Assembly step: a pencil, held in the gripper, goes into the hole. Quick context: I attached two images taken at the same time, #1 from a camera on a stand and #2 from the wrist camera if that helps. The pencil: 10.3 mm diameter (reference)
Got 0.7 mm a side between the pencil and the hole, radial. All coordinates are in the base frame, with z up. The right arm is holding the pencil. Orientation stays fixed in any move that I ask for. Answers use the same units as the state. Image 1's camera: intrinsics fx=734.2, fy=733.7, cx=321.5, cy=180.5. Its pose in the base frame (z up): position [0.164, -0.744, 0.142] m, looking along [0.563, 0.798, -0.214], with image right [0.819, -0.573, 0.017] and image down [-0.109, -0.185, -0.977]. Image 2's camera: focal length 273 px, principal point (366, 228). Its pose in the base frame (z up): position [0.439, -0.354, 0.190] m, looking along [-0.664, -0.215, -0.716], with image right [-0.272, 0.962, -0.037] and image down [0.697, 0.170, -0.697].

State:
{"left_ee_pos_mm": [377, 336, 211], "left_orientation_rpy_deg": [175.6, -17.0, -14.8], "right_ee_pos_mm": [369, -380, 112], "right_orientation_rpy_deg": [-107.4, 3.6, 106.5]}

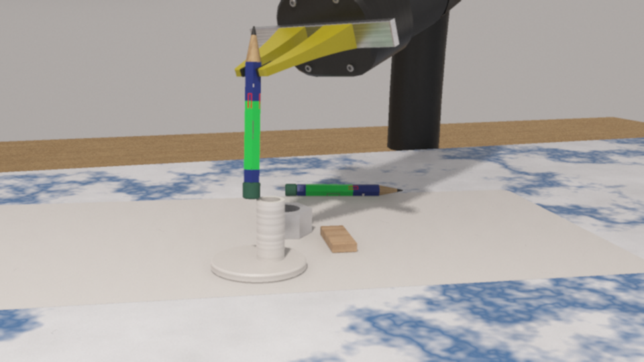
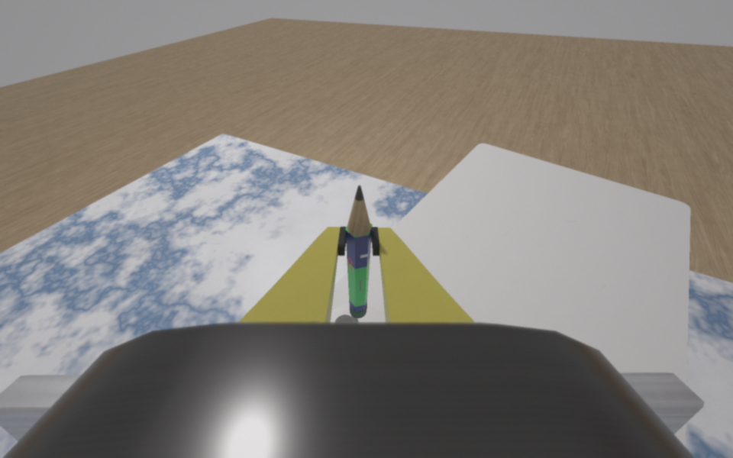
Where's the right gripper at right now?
[369, -380, 112]
